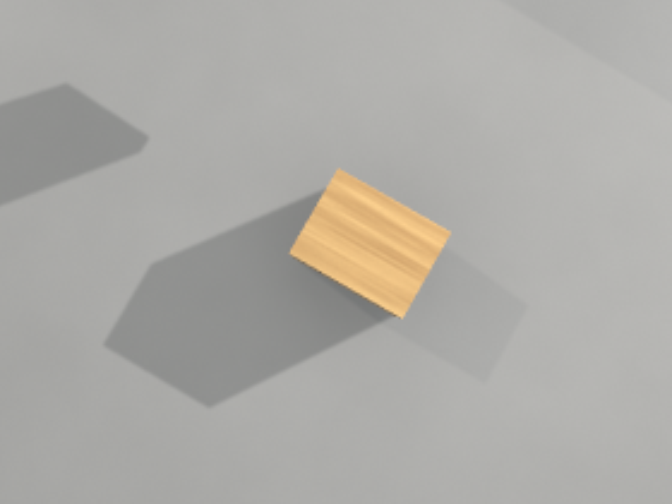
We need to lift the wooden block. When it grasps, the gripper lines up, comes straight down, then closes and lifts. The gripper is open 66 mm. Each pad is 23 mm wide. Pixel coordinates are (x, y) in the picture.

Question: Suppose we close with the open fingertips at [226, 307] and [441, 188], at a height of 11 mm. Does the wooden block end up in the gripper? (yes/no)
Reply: yes
